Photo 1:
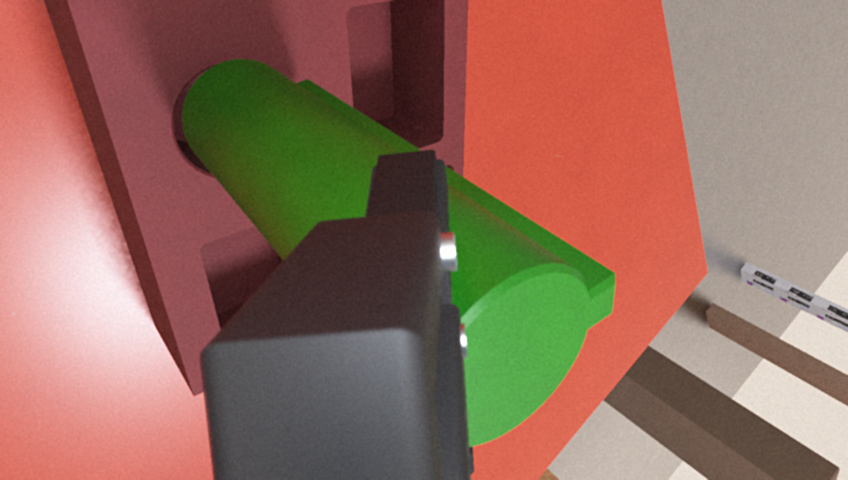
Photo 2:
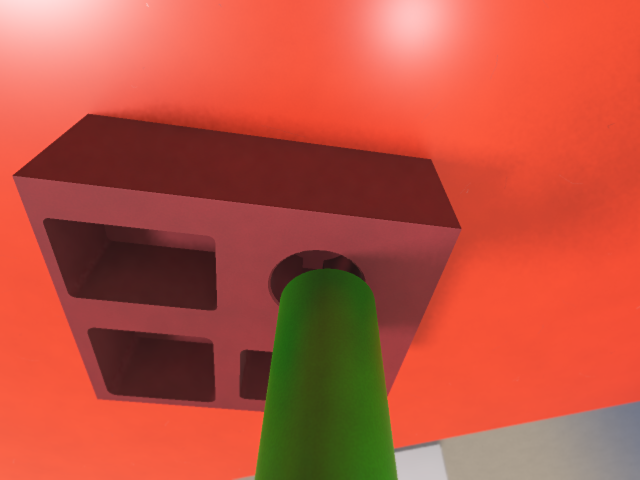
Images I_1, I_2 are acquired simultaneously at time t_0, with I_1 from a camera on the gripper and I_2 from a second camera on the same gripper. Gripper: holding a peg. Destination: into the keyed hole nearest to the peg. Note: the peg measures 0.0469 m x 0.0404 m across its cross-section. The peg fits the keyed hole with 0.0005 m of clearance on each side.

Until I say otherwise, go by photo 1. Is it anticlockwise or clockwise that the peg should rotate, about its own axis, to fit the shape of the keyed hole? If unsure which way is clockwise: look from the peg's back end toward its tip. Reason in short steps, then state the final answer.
Across its tip, its midline runs from (178, 139) to (298, 95)
Matched to the keyed hole, that would run from (176, 131) to (300, 103)
So it's rolled about 8° anticlockwise
Answer: Clockwise
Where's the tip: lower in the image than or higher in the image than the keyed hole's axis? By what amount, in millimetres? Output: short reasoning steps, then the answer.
Tip at (241, 116), keyed hole at (233, 122)
Gap along the axis ≈ 8.4 mm
Pushed straight in, it lands at (232, 110)
Its miss has a component of 12.9 px toward the top of the picture
Scale that way ≈ 2.7 px/mm
Offset = 12.9 / 2.7 = 4.8 mm
Answer: Higher, 4.8 mm
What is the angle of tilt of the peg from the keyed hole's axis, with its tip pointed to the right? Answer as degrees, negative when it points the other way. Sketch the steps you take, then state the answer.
Tip at (241, 116)
50 mm back along its center line: (301, 170)
If it were straight, that would be at (308, 166)
The difference has a component of 7.9 px to the left
At about 3.23 px/mm, that's 7.9 / 3.23 = 2.4 mm
Its back end leans asin(2.4 / 50) = 3° that way, so its tip points to the right
Answer: 3
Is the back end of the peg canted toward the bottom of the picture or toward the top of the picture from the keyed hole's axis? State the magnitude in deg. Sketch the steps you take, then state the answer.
Tip at (241, 116)
50 mm back along its center line: (301, 170)
If it were straight, that would be at (308, 166)
The difference has a component of 2.7 px toward the bottom of the picture
At about 3.16 px/mm, that's 2.7 / 3.16 = 0.9 mm
Its back end leans asin(0.9 / 50) = 1° that way, so its tip points toward the top of the picture
Answer: Down, 1°
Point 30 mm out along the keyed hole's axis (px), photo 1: (268, 149)
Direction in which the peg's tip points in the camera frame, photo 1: [-0.56, -0.46, 0.69]
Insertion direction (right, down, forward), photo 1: [-0.60, -0.43, 0.68]
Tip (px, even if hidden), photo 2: (327, 303)
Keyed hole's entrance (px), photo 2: (316, 287)
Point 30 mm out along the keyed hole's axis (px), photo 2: (315, 343)
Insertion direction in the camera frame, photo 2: [0.00, -0.62, 0.79]
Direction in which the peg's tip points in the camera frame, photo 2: [0.01, -0.58, 0.82]
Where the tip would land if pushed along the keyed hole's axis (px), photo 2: (327, 288)
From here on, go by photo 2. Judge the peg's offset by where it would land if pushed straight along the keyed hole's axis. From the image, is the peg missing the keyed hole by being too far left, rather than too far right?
No
